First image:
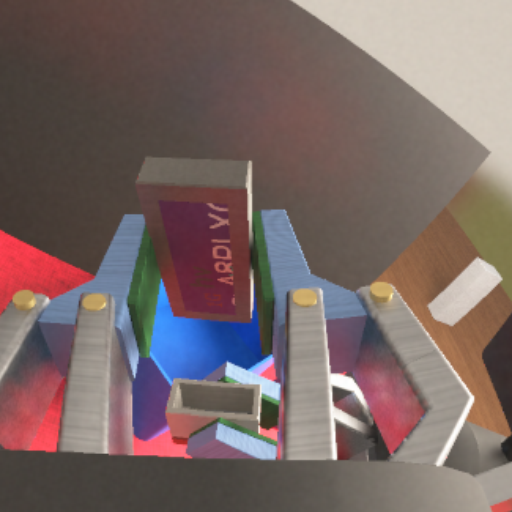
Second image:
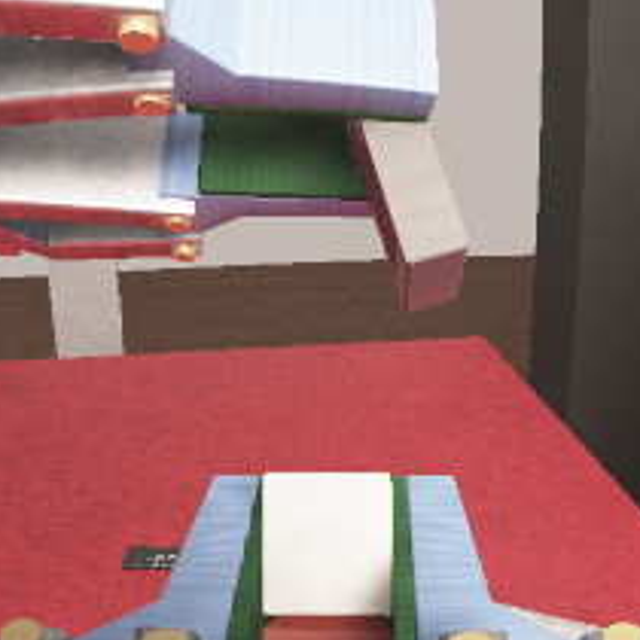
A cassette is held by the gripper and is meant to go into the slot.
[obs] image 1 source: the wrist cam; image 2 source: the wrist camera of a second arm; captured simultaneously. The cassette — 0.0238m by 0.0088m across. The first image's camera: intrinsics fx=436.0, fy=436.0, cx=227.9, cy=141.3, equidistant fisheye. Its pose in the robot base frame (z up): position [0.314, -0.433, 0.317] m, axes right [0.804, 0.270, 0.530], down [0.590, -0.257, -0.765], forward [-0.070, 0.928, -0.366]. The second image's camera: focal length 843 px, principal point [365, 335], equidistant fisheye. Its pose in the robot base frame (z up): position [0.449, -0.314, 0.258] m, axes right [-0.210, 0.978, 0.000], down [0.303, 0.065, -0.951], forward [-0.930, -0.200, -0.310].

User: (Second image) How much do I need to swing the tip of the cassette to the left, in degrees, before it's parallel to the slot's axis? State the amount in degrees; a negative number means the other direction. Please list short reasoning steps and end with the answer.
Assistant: Tip at [434, 283]
20 mm back along its center line: [394, 164]
If it were straight, that would be at [430, 160]
The difference has a component of 36.0 px to the left
At about 6.53 px/mm, that's 36.0 / 6.53 = 5.5 mm
Its tail end leans asin(5.5 / 20) = 16° that way, so its tip points to the right
So: 16
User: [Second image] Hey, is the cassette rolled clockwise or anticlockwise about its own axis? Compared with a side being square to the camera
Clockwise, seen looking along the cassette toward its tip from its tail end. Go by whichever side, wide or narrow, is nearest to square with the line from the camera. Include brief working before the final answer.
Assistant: Across its tip, its midline runs from [408, 290] to [460, 276]
Square to the camera, that would run from [409, 292] to [460, 274]
So it's rolled about 8° anticlockwise
So: Anticlockwise
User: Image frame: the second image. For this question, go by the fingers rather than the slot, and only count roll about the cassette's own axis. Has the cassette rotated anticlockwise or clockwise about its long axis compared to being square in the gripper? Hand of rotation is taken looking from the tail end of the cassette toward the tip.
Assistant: Clockwise
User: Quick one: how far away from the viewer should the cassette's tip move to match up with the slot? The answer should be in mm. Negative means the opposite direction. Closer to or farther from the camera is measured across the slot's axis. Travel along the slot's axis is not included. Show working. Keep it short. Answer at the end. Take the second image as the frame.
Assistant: The second image: tip at [434, 283], slot at [333, 484]
The first image: tip at [213, 308], slot at [214, 398]
Let g be the gap along the axis, d the offset away from the second image's camera, and s the offset to the right in the second image
s ≈ 14.5 mm
In the second image it looks 28.7 mm out along the axis: 1.0 g - 0.1 d + 0.01 s = 28.7
In the first image it looks 2.3 mm across the axis (right is positive): -0.98 d + 0.22 s = 2.3
Solving: g = 28.6 mm, d = 0.9 mm
So: -0.9
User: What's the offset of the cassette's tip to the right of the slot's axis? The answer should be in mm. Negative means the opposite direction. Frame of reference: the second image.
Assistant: 14.5
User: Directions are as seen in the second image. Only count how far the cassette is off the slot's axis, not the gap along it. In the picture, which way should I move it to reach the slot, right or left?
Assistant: left
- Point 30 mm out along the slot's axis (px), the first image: [209, 340]
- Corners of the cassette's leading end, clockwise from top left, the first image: [179, 295], [252, 300], [249, 322], [175, 316]
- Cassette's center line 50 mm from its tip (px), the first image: [196, 197]
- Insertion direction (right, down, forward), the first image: [0.03, 0.92, 0.38]
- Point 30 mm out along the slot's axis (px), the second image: [334, 275]
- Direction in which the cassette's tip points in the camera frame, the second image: [0.28, 0.92, -0.26]
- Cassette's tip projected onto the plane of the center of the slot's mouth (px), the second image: [440, 483]
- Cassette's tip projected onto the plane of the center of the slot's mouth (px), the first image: [217, 365]
